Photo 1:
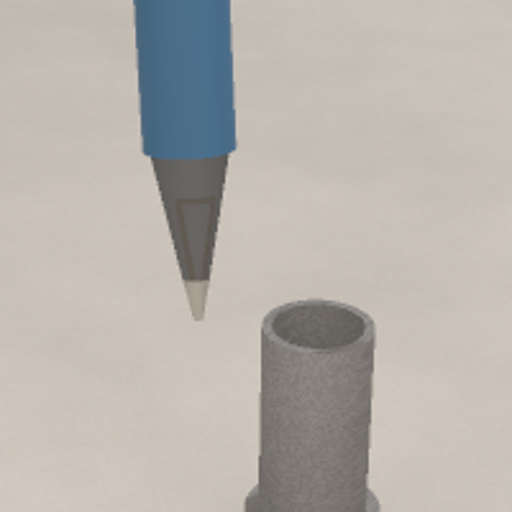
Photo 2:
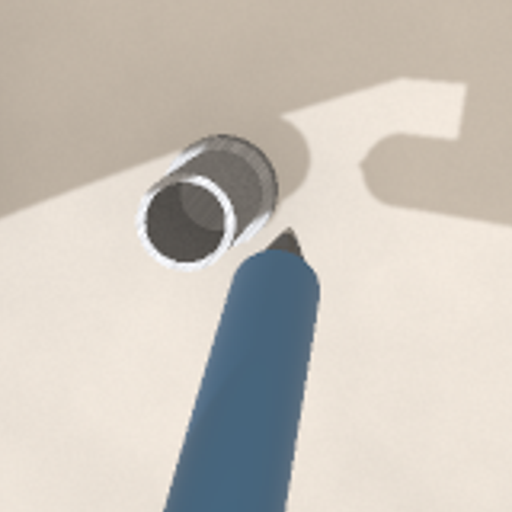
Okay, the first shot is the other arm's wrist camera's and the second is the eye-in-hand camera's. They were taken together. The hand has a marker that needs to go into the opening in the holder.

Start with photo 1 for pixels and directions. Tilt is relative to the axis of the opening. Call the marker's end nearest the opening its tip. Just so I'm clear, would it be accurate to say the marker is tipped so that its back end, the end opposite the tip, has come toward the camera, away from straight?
No
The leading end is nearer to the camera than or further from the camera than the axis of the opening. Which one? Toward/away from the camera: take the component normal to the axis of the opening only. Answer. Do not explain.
nearer
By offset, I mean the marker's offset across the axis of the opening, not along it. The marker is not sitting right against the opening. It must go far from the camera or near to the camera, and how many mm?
Far from the camera, by 0.8 mm.
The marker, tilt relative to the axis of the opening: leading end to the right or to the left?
right
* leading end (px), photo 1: [198, 319]
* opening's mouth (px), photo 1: [318, 325]
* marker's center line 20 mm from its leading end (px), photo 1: [190, 174]
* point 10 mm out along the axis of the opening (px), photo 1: [320, 259]
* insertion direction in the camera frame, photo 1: [-0.04, 0.91, 0.41]
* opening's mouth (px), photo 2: [185, 222]
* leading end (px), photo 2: [289, 231]
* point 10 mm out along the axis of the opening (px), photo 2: [172, 234]
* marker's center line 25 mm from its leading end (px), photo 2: [274, 296]
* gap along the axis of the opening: 1.2 mm
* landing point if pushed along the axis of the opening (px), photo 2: [290, 229]
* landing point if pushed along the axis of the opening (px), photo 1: [198, 327]
